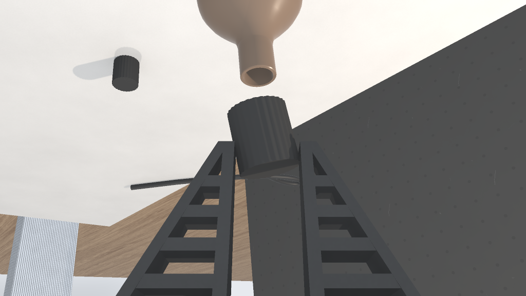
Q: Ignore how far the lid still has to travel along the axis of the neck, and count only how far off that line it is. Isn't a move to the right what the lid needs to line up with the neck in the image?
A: Yes
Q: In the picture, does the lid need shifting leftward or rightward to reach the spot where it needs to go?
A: It needs shifting rightward.
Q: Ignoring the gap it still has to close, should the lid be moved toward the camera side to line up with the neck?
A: No
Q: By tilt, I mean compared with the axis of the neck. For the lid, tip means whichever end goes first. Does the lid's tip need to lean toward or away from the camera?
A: It needs to lean away from the camera.
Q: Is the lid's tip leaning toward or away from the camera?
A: It's leaning toward the camera.
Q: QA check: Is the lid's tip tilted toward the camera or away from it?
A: The tip is tilted 8.1° toward the camera.
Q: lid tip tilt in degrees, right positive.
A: -7.0
